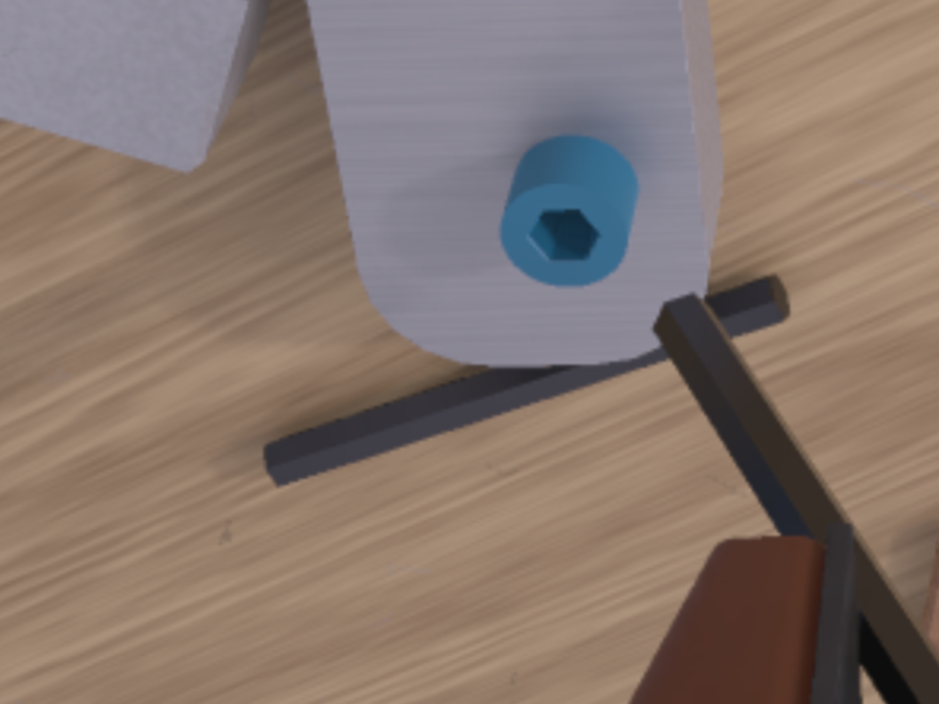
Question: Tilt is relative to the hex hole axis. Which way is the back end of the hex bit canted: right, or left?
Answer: It's canted right.

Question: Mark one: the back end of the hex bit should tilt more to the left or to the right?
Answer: left

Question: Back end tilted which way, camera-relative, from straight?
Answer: Toward the camera.

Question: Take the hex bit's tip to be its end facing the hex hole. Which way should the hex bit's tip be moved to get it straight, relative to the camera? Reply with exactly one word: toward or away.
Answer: toward

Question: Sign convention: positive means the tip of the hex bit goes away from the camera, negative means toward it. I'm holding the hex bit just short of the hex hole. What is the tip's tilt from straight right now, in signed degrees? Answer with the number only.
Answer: 7

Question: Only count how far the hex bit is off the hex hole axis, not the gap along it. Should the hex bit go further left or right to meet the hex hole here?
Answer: left

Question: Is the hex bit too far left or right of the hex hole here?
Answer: right
